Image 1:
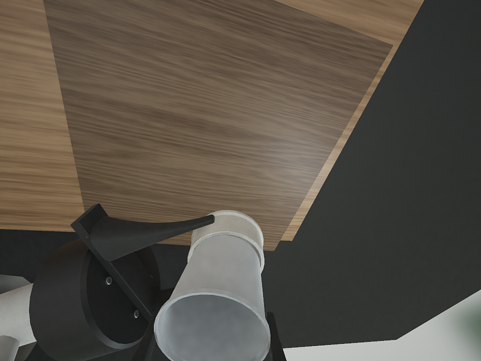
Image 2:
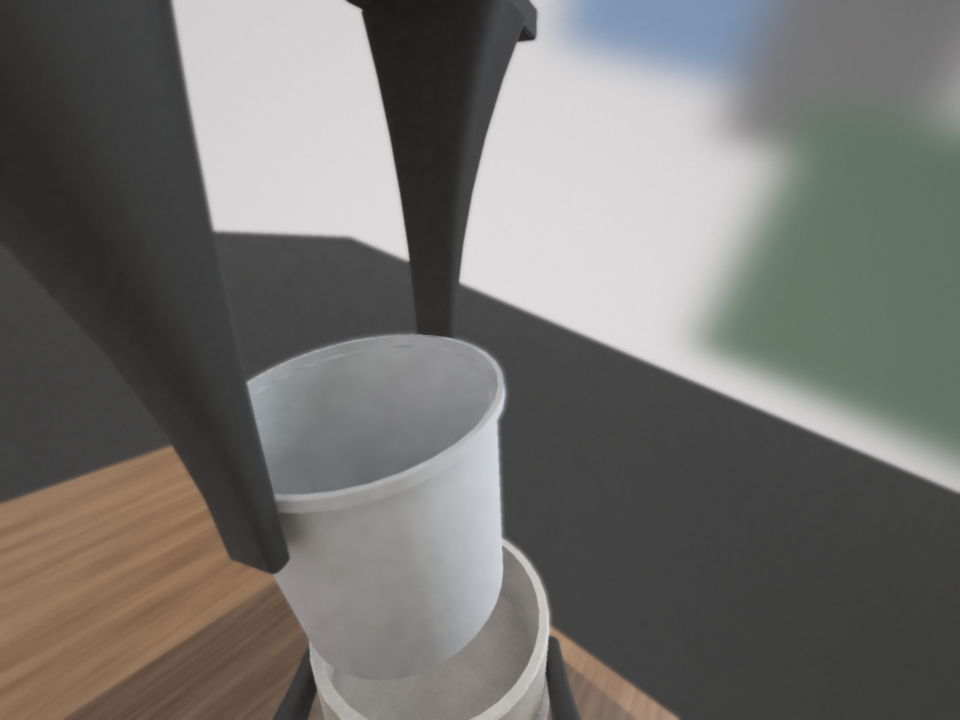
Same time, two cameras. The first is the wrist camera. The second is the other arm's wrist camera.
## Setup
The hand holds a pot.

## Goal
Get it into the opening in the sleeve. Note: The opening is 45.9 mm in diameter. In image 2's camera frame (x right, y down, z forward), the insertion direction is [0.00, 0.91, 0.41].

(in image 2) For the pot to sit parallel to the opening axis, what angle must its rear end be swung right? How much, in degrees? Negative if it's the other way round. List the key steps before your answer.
Leading end at (405, 572)
30 mm back along its center line: (376, 461)
If it were straight, that would be at (393, 456)
The difference has a component of 17.6 px left
At about 5.58 px/mm, that's 17.6 / 5.58 = 3.2 mm
Its rear end leans asin(3.2 / 30) = 6° that way, so its leading end points right
Answer: 6
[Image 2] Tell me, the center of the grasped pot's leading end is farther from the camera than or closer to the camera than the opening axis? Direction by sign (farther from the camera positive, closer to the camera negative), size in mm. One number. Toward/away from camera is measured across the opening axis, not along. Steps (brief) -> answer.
Image 2: leading end at (405, 572), opening at (432, 605)
Image 1: leading end at (225, 264), opening at (226, 263)
Let g be the gap along the axis, d the offset away from image 2's camera, and s the offset to the right in image 2
s ≈ -5.1 mm
In image 2 it looks 6.9 mm out along the axis: 0.6 g + 0.8 d + 0.03 s = 6.9
In image 1 it looks 0.8 mm out along the axis: 0.7 g - 0.42 d + 0.58 s = 0.8
Solving: g = 7.4 mm, d = 3.3 mm
Answer: 3.3
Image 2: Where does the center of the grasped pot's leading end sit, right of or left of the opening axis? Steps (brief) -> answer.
Leading end at (405, 572), opening at (432, 605)
Gap along the axis ≈ 7.4 mm
Pushed straight in, it lands at (407, 596)
Its miss has a component of 23.7 px left
Scale that way ≈ 4.69 px/mm
Offset = 23.7 / 4.69 = 5.1 mm
Answer: left
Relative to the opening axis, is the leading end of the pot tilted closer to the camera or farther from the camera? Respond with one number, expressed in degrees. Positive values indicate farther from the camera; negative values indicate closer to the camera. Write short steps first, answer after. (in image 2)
If it were straight, the pot would be seen about 41° from end-on
It's seen about 40° from end-on
Its rear end leans 41 - 40 = 1° closer to the camera, so its leading end points farther from the camera
Answer: 1
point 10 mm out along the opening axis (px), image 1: (225, 275)
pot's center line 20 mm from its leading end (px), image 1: (220, 291)
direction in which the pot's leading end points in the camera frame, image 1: [0.07, -0.33, 0.94]
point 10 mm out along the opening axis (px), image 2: (429, 572)
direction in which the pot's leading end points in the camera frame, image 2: [0.10, 0.89, 0.44]
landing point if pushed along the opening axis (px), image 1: (226, 256)
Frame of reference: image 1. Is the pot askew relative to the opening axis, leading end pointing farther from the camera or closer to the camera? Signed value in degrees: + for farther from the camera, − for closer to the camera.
4
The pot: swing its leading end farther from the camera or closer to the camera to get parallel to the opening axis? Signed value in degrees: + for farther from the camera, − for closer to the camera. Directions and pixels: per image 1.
-4
